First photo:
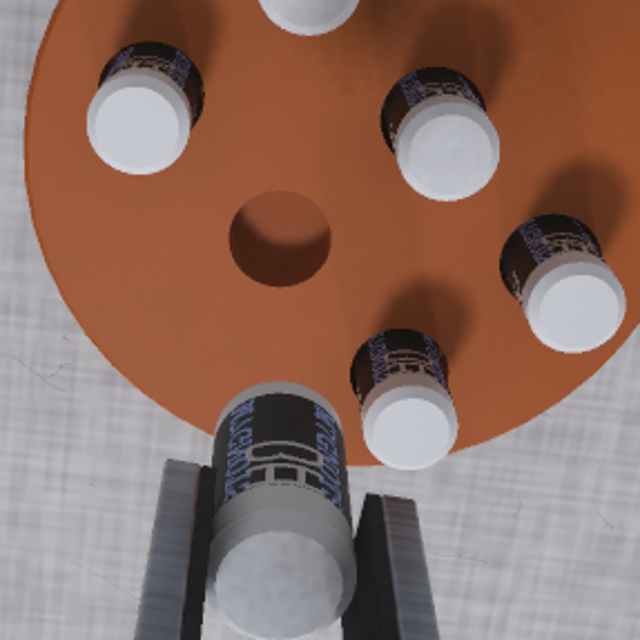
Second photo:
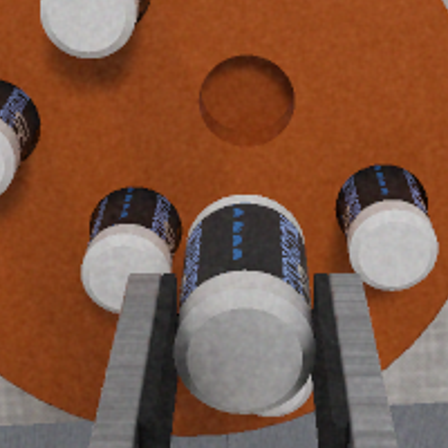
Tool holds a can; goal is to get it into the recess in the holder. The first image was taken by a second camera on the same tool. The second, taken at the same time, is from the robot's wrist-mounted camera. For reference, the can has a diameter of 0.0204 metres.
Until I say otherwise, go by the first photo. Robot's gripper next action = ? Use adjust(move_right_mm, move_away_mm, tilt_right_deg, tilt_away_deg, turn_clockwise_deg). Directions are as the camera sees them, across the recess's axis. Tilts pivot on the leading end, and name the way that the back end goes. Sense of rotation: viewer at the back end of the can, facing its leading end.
adjust(0.2, -0.9, 0, 0, 0)
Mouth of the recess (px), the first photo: x=280, y=239
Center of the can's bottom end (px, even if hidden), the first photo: x=279, y=433
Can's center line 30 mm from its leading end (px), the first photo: x=279, y=544
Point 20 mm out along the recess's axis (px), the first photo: x=280, y=272
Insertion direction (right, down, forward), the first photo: [0.00, -0.31, 0.95]
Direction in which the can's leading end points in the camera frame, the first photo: [0.00, -0.31, 0.95]
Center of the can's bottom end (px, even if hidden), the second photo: x=245, y=244
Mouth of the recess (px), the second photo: x=246, y=101
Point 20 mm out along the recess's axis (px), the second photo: x=246, y=128
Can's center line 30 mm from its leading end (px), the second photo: x=245, y=328
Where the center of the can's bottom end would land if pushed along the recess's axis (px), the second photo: x=246, y=98
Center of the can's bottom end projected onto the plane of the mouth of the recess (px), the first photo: x=279, y=243
